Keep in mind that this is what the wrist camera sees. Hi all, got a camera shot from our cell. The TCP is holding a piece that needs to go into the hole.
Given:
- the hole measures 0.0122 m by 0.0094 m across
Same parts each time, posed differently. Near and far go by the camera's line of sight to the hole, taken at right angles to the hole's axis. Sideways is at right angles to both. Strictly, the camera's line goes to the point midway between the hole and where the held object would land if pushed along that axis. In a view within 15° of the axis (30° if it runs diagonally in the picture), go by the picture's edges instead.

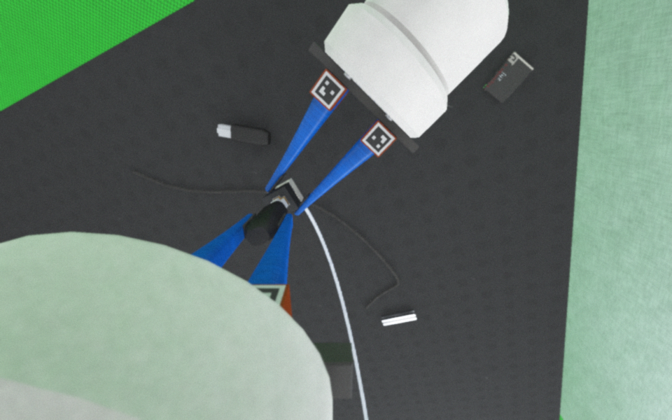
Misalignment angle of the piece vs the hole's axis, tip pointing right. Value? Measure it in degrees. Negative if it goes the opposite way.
0

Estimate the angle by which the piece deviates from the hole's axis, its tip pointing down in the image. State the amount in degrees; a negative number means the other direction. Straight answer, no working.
0

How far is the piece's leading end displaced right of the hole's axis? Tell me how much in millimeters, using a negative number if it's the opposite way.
0.1
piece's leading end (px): (279, 205)
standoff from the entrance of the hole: 2.3 mm

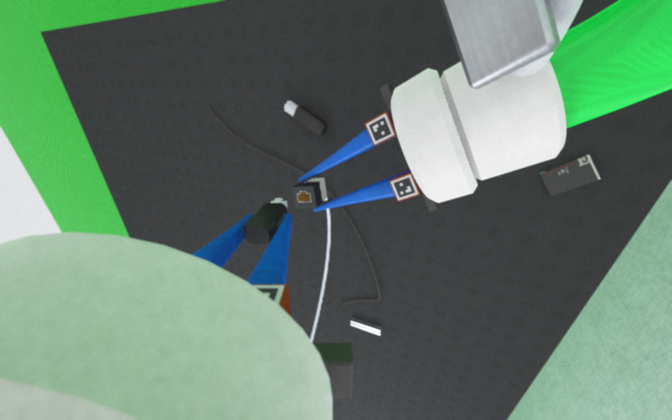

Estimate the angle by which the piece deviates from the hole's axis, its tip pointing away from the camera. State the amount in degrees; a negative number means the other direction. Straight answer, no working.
14

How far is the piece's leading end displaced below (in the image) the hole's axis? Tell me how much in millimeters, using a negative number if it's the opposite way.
-7.2
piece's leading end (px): (279, 205)
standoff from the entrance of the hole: 31.2 mm

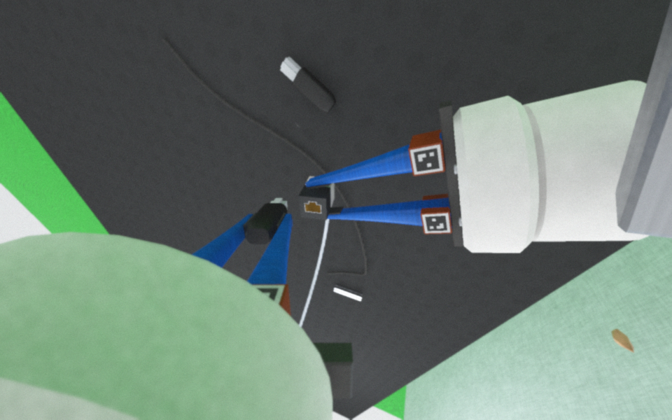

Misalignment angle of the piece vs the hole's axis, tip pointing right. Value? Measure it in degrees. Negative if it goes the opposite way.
-1

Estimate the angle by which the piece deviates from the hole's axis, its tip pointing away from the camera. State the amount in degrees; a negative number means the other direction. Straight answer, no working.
21

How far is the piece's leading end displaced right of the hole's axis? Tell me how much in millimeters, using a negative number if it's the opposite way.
-23.2
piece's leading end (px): (279, 205)
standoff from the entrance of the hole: 2.2 mm

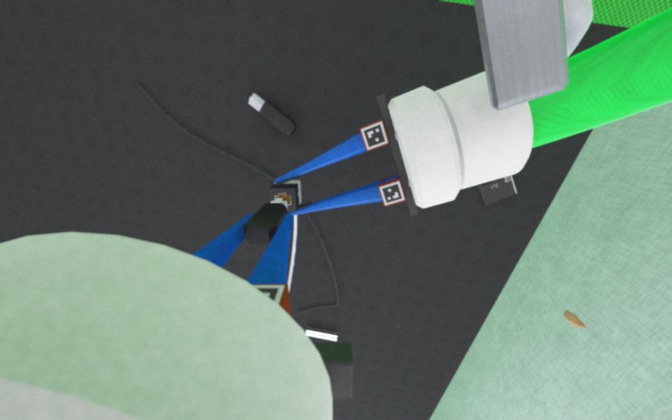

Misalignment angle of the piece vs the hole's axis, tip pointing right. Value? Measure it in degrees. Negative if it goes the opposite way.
0

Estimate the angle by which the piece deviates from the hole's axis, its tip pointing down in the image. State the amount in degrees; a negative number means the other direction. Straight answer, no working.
0

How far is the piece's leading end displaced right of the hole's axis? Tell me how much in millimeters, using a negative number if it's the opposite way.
0.0
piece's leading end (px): (279, 205)
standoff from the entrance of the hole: 11.8 mm

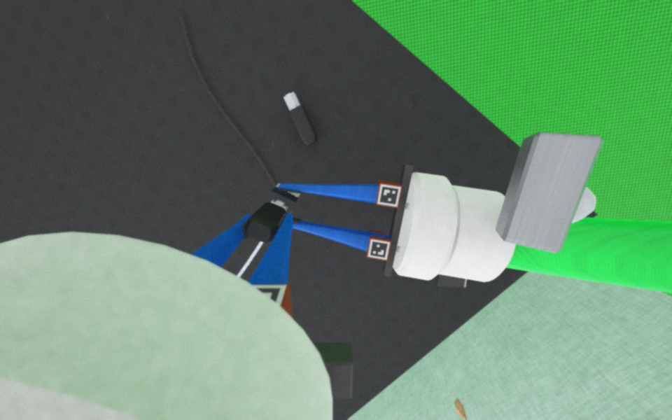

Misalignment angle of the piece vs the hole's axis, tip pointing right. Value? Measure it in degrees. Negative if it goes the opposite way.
-1

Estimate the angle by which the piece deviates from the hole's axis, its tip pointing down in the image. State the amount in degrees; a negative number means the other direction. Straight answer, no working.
3

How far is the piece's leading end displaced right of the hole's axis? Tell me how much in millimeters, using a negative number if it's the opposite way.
0.8
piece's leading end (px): (277, 207)
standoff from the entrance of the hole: 5.8 mm

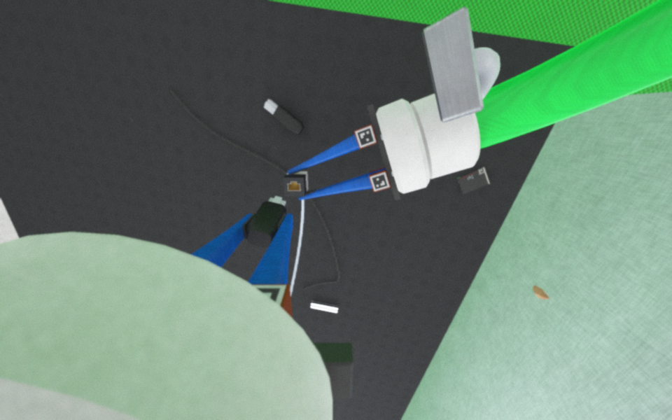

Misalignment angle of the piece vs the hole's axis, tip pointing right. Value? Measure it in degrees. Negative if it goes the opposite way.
-3

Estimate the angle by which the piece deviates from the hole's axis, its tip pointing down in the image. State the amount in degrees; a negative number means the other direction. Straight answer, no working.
-2

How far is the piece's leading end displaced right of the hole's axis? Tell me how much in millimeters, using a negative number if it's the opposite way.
-0.9
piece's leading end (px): (277, 203)

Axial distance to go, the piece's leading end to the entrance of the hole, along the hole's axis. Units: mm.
Unclear at this size: probably 58 to 83 mm. A closer look would help.

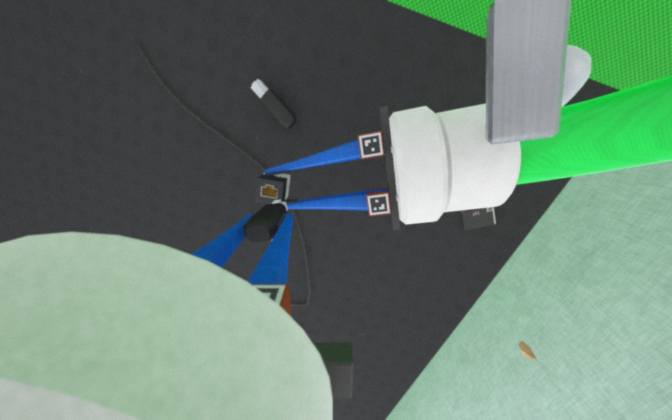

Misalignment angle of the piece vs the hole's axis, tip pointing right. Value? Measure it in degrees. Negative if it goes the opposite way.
-1

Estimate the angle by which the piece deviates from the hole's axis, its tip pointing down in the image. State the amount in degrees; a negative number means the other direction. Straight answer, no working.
3

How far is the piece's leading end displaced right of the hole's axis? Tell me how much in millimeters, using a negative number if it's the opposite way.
9.7
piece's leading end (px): (279, 206)
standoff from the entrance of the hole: 10.3 mm

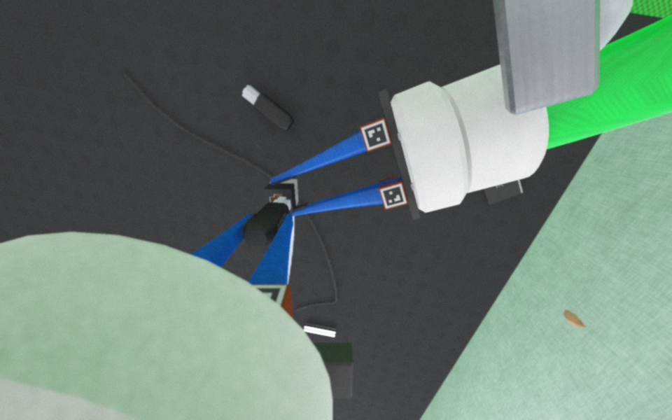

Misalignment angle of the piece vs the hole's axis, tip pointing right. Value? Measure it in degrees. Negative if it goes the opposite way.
4

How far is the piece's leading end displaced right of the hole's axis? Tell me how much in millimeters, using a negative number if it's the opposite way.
3.7
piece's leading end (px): (283, 203)
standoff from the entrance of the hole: 3.0 mm
